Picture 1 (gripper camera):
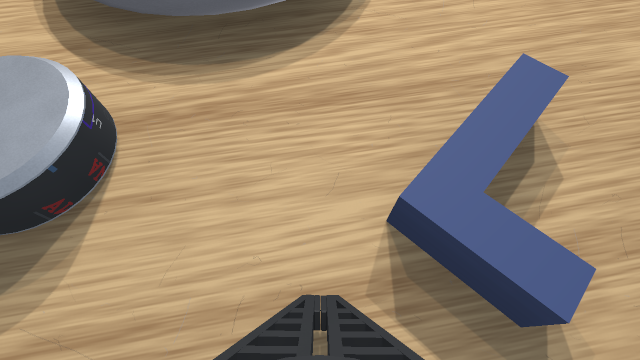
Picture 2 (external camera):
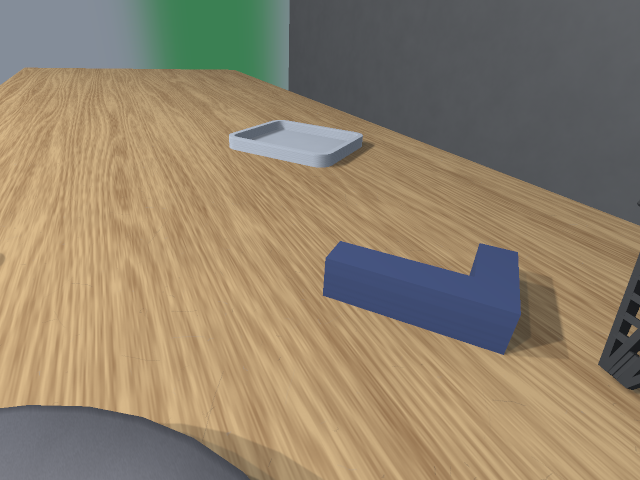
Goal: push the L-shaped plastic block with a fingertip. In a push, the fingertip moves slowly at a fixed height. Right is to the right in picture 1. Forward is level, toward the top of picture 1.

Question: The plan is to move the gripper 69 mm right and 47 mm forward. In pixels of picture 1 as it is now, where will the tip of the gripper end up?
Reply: (465, 198)

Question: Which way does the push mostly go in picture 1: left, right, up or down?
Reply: right

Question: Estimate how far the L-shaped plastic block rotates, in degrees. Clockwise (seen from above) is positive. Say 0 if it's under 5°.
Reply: 0

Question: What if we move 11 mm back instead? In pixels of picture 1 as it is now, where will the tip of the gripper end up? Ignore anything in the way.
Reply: (320, 334)

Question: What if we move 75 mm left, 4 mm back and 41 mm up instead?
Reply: (60, 302)
